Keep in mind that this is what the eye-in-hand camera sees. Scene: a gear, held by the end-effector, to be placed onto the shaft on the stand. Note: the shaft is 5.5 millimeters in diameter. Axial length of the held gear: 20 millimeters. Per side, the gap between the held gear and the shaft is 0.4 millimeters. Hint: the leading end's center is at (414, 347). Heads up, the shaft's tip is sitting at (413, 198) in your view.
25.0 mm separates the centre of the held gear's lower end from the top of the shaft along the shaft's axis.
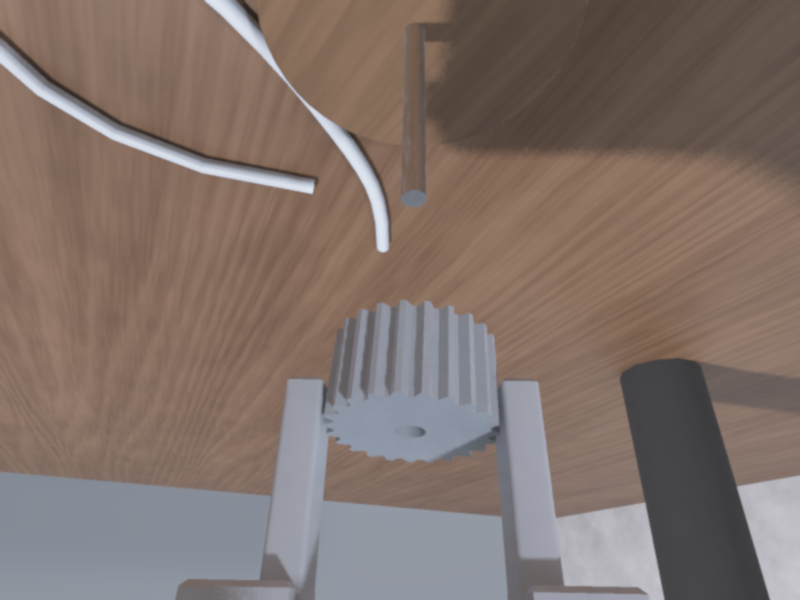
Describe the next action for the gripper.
Swing the gear's rear end 2° right and 6° to the far side, pivoting on its leading end. Shift the gear 22.1 mm to the near side. Then push it straight on.
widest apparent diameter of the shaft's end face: 26 px
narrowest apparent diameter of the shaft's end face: 17 px
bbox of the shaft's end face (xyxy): [401, 190, 426, 207]
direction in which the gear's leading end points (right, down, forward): [0.06, -0.80, 0.60]
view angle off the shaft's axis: 49°
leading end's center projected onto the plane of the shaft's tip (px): (414, 257)
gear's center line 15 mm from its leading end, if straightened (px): (414, 411)
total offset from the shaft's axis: 22.1 mm
